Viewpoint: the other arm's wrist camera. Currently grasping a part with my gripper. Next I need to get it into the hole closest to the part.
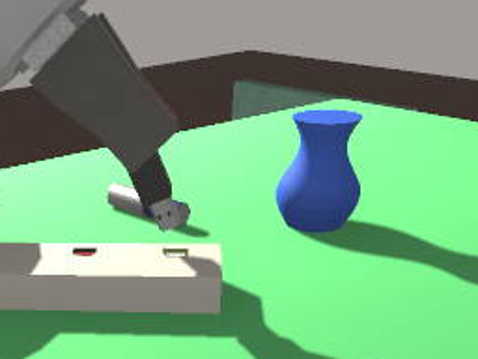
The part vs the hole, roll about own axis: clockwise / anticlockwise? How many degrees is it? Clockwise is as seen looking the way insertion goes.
Hard to tell from this view: probably between 2° clockwise and 36° anticlockwise. A closer look or another angle would help.
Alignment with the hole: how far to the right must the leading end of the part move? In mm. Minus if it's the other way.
2.3
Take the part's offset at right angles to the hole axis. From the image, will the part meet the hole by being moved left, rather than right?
No
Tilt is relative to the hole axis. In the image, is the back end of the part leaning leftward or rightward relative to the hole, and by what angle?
Leftward, 23°
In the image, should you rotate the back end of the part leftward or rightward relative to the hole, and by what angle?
Rightward, 23°
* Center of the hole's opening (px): x=175, y=252
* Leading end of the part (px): x=169, y=224
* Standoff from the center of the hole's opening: 8.5 mm
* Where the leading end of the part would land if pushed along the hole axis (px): x=169, y=247
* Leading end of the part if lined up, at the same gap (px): x=176, y=229
